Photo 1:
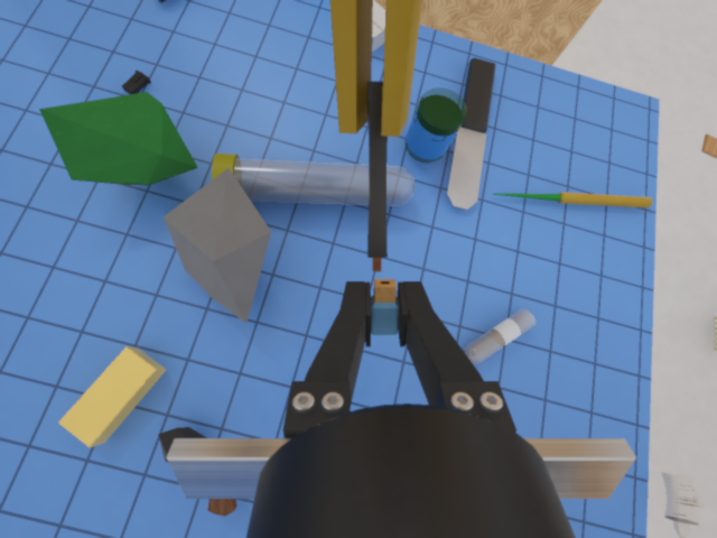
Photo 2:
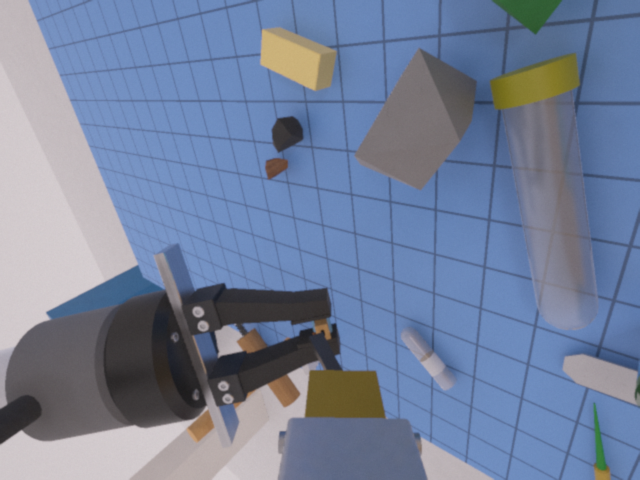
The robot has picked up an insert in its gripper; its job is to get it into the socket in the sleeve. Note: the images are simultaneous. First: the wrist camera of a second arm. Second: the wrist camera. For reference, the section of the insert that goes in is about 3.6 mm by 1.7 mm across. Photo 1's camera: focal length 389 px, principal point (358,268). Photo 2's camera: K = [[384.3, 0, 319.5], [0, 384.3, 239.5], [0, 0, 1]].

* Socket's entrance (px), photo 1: (385,282)
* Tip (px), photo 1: (376,271)
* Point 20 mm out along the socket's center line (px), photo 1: (386,236)
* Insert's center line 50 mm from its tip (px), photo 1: (377,133)
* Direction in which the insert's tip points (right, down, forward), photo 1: [0.01, 0.95, 0.30]
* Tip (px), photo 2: (314,335)
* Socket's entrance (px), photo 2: (323,333)
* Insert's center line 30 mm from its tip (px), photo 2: (330,365)
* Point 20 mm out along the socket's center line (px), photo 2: (326,353)
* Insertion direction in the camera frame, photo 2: [-0.07, -0.22, 0.97]
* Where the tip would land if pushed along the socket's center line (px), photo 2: (314,328)
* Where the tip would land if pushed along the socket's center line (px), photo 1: (376,287)

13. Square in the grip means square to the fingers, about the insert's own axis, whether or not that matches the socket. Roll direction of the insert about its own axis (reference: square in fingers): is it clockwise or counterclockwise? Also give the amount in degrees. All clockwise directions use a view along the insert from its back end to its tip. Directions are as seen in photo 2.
Unclear from this view: probably between 6° clockwise and 28° counterclockwise. I'd look again from closer, or from another side.

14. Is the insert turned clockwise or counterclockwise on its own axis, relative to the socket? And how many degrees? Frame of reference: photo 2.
Hard to tell from this view: somewhere between 16° clockwise and 18° counterclockwise. A closer look or another angle would help.

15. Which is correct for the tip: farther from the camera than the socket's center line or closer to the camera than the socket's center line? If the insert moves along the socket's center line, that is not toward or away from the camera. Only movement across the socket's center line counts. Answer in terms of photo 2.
Closer

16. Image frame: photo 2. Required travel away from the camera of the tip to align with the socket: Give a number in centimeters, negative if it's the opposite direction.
0.32

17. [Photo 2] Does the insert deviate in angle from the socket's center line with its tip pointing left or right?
Left

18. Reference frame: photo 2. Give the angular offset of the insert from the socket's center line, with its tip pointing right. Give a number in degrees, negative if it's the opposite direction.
-9
